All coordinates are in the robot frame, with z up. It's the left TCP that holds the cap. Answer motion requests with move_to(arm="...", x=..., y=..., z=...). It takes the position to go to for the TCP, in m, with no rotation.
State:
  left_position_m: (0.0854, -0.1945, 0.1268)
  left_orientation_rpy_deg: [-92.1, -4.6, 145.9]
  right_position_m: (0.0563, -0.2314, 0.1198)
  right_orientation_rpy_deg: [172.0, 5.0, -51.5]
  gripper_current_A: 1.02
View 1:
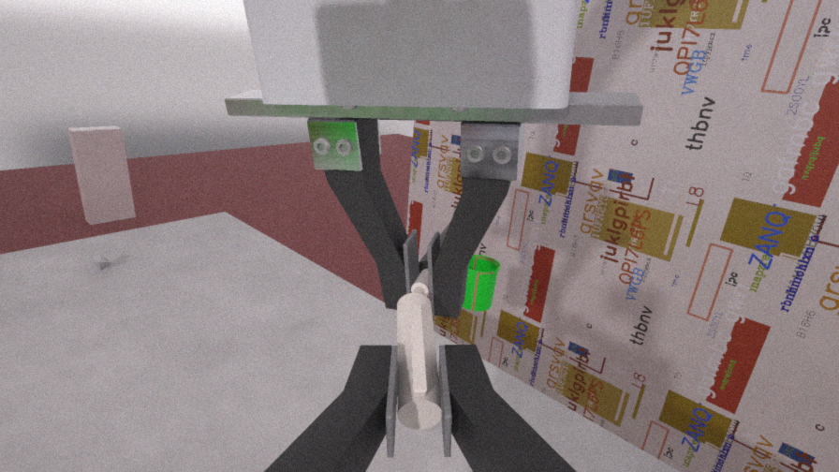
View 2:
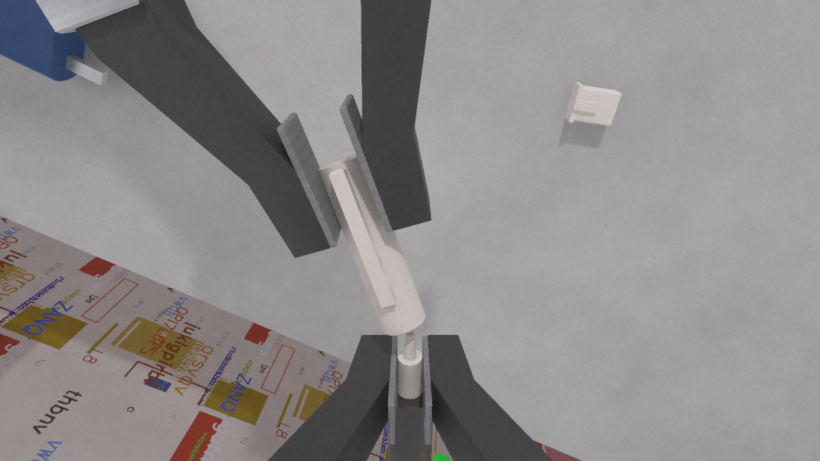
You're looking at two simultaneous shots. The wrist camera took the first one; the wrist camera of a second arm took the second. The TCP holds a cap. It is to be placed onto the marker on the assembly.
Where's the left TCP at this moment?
(0.0854, -0.1945, 0.1268)
